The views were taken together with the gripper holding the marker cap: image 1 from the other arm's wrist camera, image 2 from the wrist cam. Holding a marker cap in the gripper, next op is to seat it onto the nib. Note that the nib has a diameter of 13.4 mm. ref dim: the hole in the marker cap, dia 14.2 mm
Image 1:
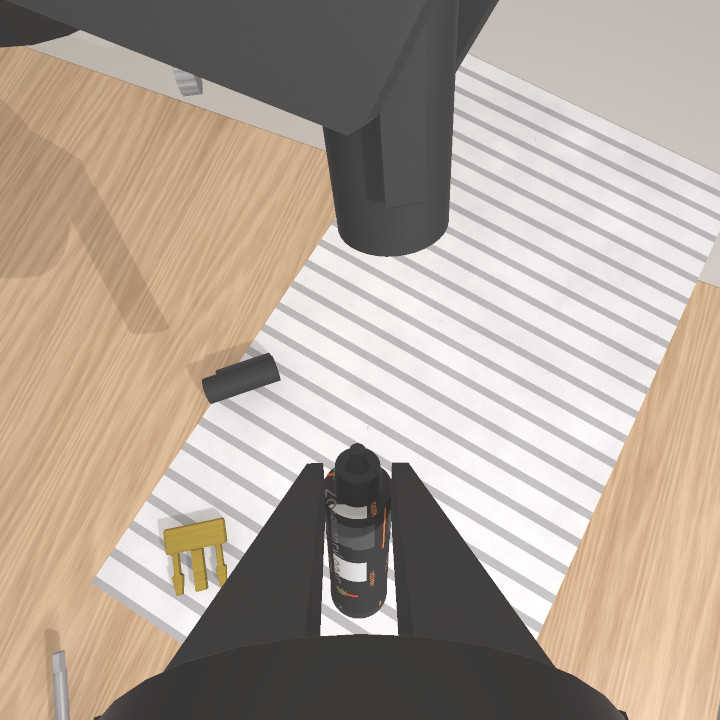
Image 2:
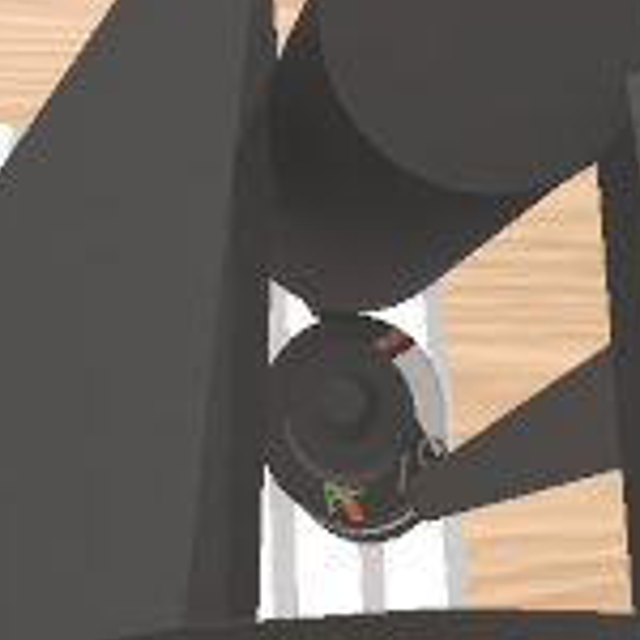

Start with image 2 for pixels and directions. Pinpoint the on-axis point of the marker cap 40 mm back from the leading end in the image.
(457, 54)

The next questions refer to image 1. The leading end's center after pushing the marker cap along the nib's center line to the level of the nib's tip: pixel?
(382, 472)

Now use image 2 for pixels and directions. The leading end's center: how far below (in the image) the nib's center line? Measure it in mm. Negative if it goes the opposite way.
-8.9

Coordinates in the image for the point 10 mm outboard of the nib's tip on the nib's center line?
(339, 390)

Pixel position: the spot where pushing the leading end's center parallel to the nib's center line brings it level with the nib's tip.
(378, 302)

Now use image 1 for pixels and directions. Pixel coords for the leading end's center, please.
(392, 223)

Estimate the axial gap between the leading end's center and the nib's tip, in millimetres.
64.9 mm

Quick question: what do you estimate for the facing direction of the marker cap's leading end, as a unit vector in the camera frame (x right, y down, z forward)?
[0.10, 0.64, 0.76]

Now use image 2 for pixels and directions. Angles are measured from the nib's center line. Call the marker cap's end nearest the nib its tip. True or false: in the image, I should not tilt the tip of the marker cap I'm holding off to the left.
True

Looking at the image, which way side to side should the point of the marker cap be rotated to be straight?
Right

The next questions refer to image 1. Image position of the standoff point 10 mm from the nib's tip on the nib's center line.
(357, 422)

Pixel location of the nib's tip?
(357, 449)

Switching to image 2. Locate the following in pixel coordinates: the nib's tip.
(344, 400)

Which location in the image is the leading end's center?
(353, 182)

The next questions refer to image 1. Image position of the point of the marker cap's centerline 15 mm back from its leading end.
(387, 130)

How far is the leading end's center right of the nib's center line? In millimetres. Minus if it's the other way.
6.3
